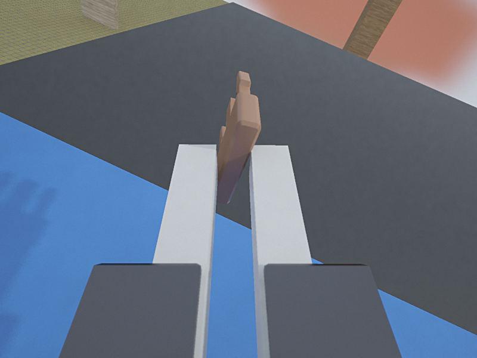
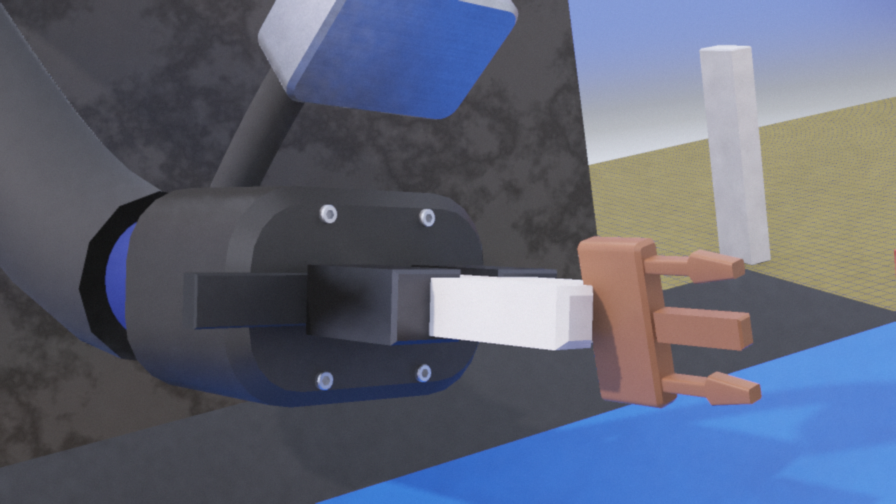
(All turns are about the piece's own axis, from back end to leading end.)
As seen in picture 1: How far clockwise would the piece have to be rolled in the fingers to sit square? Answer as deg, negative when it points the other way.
-16

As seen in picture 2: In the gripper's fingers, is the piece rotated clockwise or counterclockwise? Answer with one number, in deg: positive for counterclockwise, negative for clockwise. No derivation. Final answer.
+16

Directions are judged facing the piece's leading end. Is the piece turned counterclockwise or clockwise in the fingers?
counterclockwise
